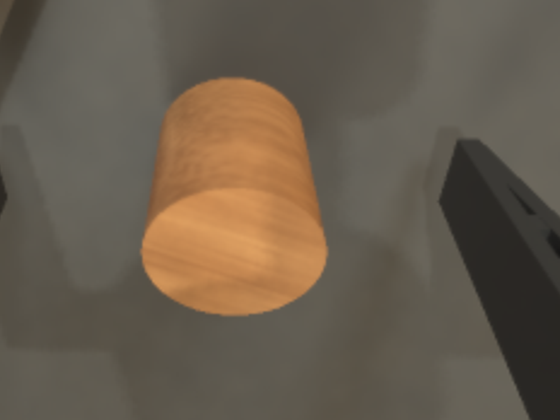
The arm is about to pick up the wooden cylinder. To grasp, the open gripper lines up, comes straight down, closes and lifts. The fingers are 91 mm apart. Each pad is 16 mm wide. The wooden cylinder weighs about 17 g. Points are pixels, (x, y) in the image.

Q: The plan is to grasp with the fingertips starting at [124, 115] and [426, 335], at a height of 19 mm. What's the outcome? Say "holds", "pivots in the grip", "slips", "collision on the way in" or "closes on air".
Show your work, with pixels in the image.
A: Way in: clear.
The fingers overlap it by 15 mm from their tips.
Width at the pads: 31 mm
Once gripped, the pads press on it head-on.
Weight: about 17 g
Center of mass: [232, 191], 1 mm horizontally from the middle of where it's gripped
The pads can hold that.
Answer: holds
